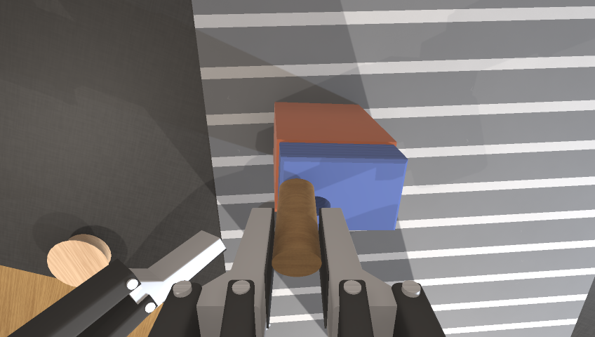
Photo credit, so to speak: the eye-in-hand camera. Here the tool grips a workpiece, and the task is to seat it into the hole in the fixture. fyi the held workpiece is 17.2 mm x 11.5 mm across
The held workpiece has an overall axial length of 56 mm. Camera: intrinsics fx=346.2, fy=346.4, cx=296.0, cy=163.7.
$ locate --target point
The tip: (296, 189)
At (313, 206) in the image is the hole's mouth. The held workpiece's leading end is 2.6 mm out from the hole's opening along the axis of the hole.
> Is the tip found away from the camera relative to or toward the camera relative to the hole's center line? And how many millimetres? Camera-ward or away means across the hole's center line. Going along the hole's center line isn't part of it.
13 mm toward

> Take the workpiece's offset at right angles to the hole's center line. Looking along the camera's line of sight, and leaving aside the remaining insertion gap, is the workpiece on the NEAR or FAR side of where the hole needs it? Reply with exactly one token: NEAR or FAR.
NEAR

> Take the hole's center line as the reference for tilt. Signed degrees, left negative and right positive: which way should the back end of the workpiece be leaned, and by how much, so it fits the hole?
+4°

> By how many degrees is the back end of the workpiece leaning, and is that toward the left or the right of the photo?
4°, toward the left.

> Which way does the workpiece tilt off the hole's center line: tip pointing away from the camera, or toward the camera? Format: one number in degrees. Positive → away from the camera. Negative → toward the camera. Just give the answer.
+1

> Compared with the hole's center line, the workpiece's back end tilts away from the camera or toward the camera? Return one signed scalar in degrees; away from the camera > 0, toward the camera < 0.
-1

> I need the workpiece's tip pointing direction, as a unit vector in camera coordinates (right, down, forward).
[0.00, -0.39, 0.92]

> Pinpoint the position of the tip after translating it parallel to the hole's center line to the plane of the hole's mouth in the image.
(296, 186)
